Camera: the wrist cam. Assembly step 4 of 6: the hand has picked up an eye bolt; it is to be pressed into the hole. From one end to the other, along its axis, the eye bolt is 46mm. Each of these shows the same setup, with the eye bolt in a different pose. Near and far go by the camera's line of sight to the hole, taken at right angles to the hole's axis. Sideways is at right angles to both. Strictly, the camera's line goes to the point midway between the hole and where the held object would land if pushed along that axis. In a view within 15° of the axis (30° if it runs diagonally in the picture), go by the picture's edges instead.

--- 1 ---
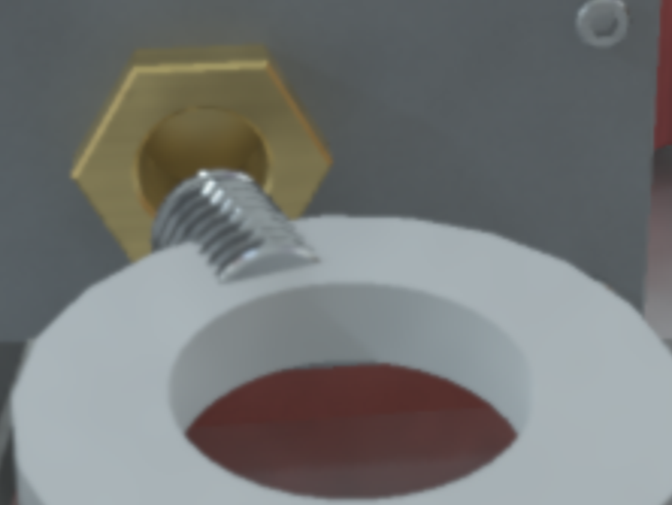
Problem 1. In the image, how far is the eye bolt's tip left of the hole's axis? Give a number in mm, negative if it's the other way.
-0.3
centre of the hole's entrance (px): (203, 171)

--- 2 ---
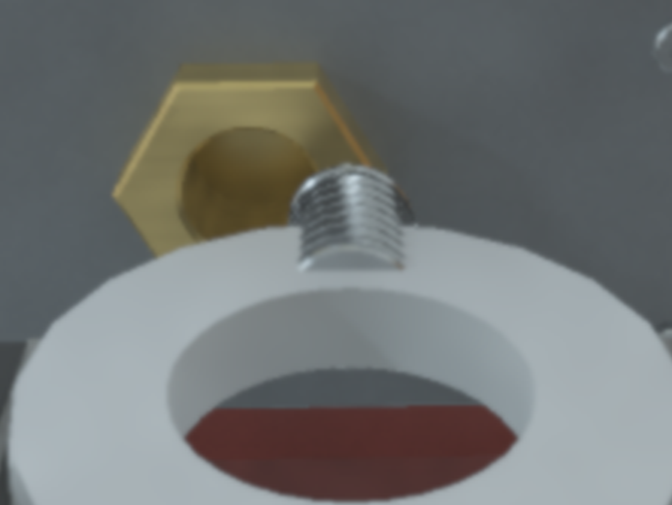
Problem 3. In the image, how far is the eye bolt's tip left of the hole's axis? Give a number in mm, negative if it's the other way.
-8.0
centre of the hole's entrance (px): (249, 195)

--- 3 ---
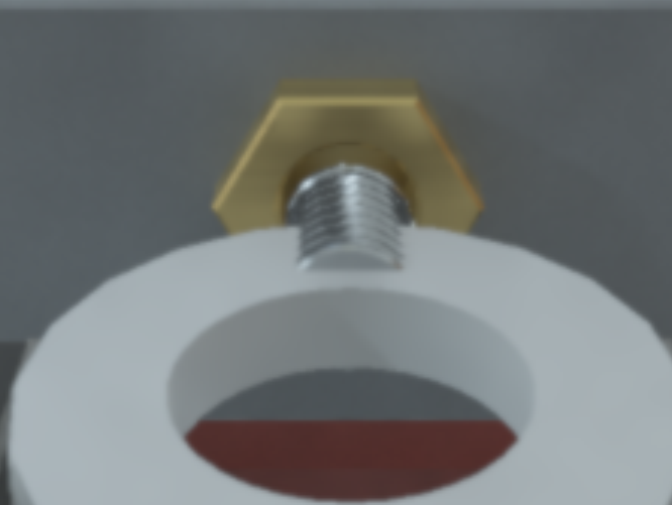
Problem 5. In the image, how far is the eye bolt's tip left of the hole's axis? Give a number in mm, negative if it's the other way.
-0.1
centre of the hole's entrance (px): (348, 210)

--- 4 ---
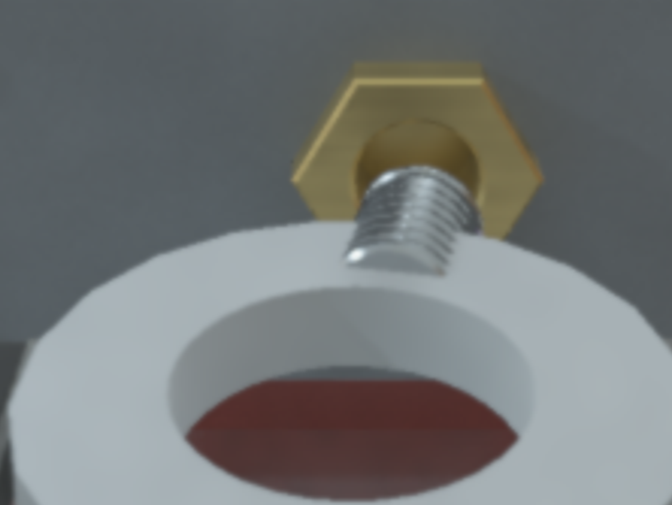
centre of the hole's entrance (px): (417, 183)

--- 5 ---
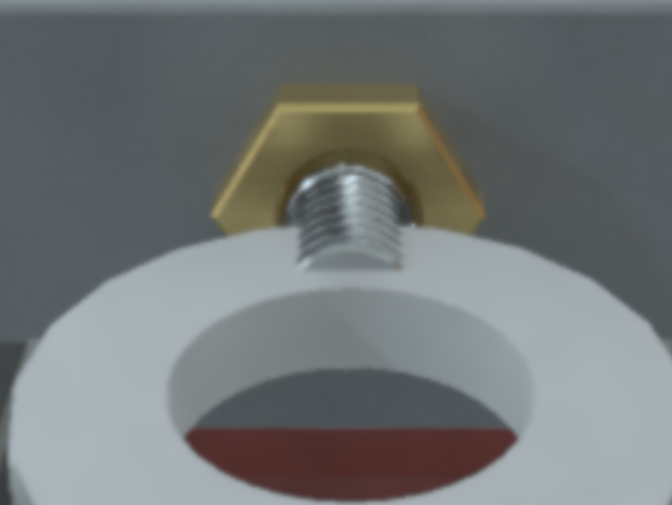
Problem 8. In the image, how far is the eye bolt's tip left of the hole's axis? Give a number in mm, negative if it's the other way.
0.0
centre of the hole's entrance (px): (348, 218)

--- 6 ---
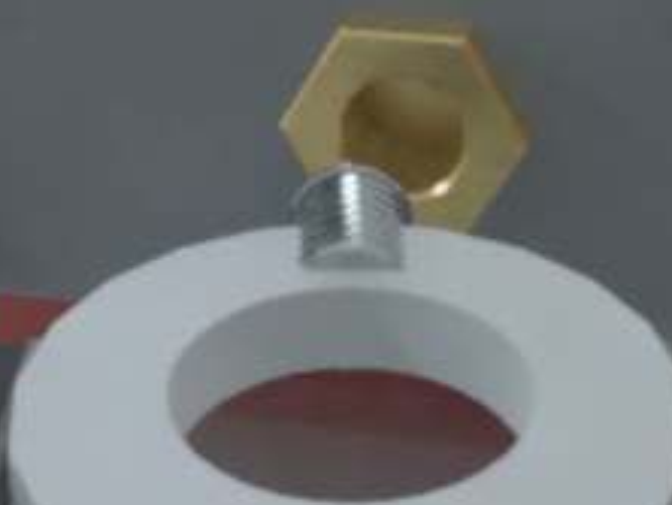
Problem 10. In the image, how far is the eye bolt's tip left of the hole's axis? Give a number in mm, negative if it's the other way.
1.1
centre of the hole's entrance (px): (400, 138)

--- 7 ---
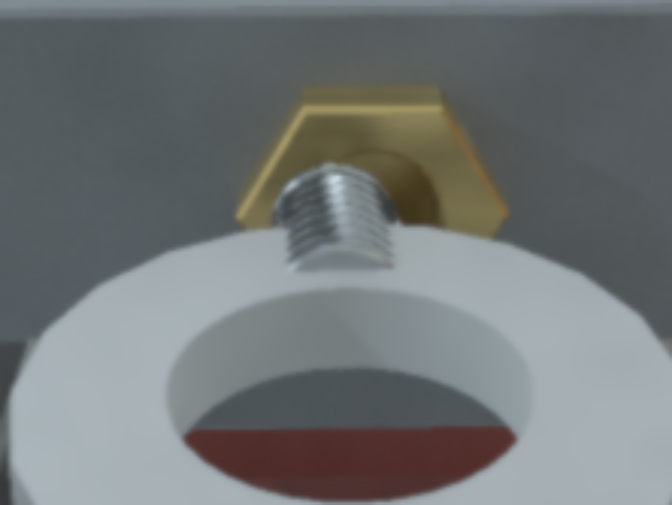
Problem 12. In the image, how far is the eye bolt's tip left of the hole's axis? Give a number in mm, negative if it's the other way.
3.0
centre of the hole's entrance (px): (372, 218)

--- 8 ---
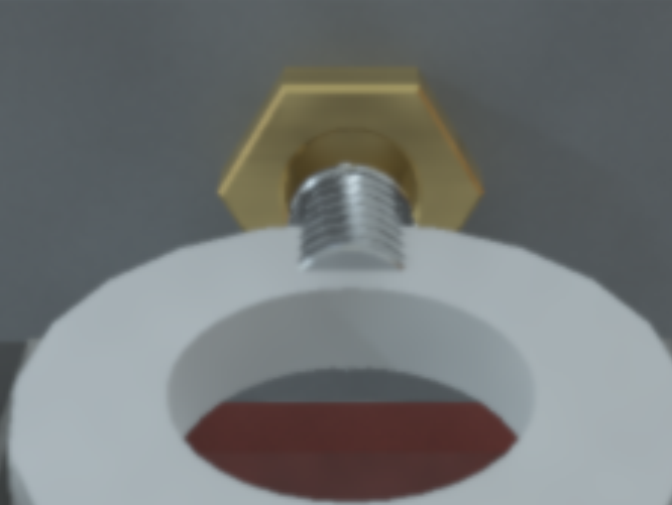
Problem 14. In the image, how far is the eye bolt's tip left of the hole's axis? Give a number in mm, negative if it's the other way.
0.0
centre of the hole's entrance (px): (351, 195)
